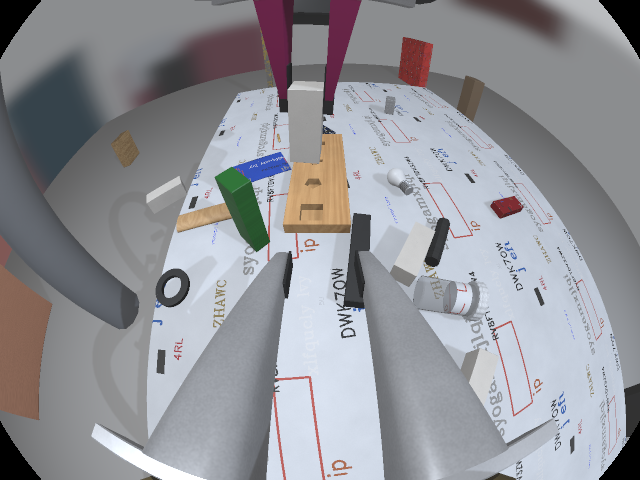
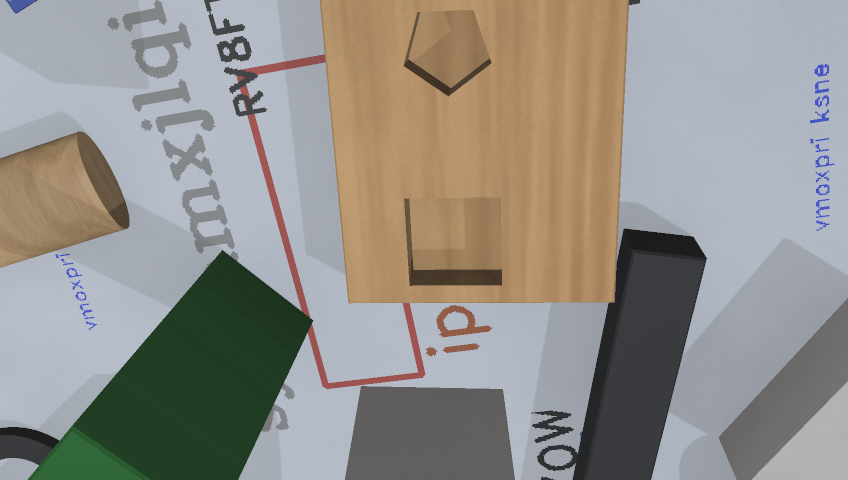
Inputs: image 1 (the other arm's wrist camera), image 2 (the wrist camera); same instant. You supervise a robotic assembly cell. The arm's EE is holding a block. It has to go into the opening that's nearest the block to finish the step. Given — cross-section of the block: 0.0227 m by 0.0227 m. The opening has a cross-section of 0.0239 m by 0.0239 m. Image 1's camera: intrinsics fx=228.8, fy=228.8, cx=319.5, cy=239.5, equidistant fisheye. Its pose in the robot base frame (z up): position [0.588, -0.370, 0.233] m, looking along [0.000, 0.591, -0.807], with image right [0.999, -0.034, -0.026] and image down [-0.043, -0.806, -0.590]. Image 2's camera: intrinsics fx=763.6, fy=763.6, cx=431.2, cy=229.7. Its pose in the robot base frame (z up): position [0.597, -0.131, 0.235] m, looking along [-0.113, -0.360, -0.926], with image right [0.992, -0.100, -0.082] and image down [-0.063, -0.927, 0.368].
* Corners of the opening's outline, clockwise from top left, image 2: (404, 198), (500, 197), (501, 285), (409, 285)
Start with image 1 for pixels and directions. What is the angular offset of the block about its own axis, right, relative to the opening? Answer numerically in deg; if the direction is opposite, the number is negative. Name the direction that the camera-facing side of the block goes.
-3.5
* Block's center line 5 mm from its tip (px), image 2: (430, 464)
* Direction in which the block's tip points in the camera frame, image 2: [0.01, -0.37, 0.93]
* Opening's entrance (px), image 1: (311, 211)
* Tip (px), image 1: (306, 155)
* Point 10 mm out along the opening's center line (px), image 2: (451, 258)
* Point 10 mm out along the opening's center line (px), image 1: (310, 205)
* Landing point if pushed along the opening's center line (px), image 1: (311, 215)
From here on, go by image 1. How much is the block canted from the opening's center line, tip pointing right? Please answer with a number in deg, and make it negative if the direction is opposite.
-4.0
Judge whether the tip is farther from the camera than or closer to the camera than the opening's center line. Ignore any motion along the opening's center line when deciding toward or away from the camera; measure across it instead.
Closer
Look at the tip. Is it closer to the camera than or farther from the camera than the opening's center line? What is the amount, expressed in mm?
6 mm closer
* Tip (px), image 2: (430, 444)
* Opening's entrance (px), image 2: (453, 242)
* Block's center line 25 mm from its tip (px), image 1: (306, 128)
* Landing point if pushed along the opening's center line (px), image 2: (454, 263)
